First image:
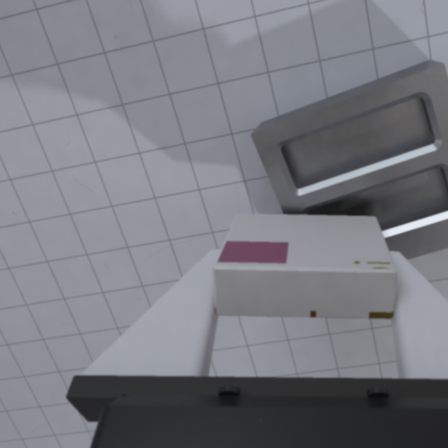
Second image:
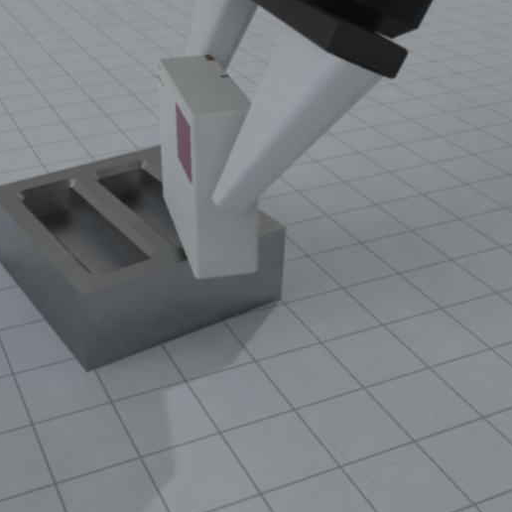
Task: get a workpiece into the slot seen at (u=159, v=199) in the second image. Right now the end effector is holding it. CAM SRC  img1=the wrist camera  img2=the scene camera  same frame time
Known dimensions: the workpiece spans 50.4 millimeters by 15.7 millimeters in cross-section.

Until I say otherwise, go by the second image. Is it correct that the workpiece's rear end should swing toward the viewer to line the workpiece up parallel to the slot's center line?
Yes
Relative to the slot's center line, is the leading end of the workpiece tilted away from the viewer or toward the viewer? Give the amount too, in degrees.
3 deg toward
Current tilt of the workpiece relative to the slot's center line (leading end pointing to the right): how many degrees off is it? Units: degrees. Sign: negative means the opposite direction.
2
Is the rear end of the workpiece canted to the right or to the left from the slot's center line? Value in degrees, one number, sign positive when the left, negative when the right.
2
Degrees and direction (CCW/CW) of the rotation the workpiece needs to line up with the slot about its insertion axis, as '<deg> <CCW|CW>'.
22 CCW
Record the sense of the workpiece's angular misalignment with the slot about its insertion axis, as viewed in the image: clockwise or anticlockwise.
clockwise
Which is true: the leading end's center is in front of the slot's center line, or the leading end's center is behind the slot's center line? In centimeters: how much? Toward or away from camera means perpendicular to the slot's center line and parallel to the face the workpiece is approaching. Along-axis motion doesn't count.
2.42 cm in front
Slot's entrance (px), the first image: [379, 212]
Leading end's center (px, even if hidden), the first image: [306, 234]
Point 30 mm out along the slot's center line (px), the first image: [387, 248]
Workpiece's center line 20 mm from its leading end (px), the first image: [305, 258]
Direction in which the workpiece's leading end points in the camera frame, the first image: [0.01, -0.33, 0.95]
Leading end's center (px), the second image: [206, 231]
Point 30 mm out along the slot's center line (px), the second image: [157, 105]
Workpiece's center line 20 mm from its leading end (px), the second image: [204, 163]
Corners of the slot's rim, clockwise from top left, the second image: [95, 174], [141, 162], [231, 228], [180, 244]
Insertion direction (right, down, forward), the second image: [0.02, 0.87, 0.49]
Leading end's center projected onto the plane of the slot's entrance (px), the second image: [206, 240]
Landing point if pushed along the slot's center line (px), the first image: [306, 231]
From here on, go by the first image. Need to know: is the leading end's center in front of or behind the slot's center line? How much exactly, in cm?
0.72 cm behind
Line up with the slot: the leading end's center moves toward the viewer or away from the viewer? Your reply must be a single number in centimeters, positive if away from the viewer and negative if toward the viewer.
-0.72
